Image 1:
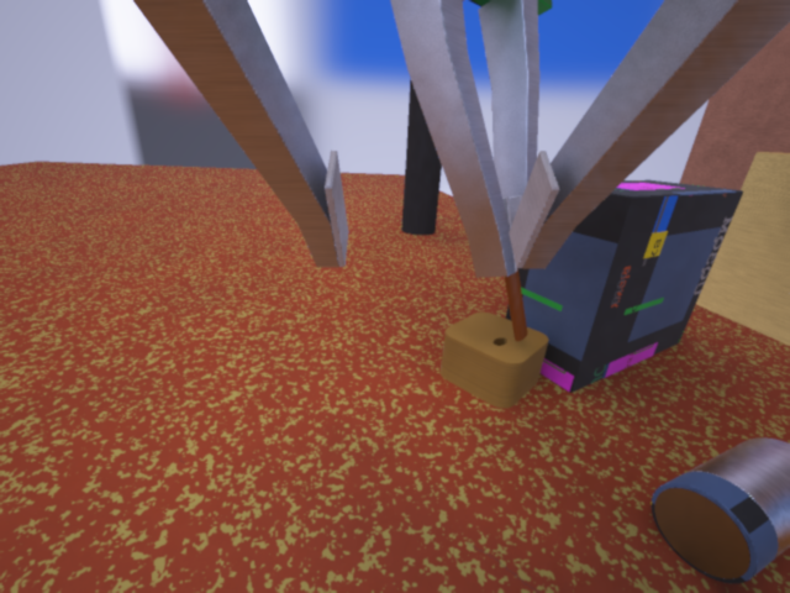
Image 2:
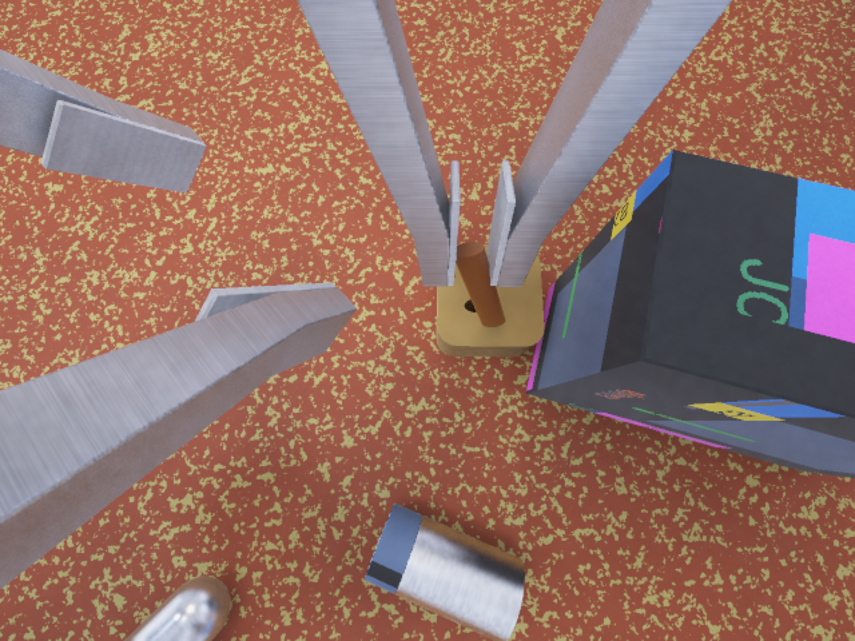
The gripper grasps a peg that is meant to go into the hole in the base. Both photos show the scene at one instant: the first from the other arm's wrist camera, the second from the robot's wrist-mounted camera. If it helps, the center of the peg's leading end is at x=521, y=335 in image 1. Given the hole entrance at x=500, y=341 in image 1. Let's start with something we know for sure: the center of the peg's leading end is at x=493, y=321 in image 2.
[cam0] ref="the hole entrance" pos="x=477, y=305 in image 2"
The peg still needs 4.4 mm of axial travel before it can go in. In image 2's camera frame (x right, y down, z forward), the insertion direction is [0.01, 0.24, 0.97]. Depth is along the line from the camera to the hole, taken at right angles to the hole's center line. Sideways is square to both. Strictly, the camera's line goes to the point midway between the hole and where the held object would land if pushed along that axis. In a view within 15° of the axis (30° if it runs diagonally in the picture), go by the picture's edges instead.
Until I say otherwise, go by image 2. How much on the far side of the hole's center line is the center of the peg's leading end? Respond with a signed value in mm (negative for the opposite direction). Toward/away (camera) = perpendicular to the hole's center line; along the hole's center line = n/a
-4
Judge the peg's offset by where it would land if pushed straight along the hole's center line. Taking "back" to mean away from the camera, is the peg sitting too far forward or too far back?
too far forward
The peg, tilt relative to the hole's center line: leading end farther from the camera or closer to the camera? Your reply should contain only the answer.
closer
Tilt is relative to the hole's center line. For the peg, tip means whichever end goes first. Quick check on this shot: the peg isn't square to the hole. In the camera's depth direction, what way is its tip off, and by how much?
Toward the camera, 3°
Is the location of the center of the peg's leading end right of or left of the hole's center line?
right
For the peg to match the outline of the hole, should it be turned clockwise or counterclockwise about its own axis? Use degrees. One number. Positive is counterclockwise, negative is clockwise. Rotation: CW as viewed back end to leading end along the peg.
0
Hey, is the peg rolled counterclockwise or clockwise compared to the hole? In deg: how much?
0°
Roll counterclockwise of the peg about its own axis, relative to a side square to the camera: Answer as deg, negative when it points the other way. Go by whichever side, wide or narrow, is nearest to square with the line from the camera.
-16
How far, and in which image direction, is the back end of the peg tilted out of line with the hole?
20° to the left
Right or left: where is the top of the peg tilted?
left
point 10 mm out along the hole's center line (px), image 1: x=504, y=323
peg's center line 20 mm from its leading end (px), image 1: x=515, y=300
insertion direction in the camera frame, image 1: [-0.05, 0.91, 0.40]
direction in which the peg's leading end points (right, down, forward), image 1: [0.29, 0.85, 0.45]
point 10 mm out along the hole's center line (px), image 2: x=480, y=297
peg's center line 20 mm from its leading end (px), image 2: x=483, y=295
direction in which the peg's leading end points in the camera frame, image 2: [0.29, 0.42, 0.86]
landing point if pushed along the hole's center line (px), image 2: x=491, y=324
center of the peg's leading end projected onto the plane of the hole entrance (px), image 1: x=519, y=343
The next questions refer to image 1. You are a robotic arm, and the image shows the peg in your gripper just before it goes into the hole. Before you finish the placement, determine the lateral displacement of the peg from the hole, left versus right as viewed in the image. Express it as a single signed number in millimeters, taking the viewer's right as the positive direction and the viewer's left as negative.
+9 mm
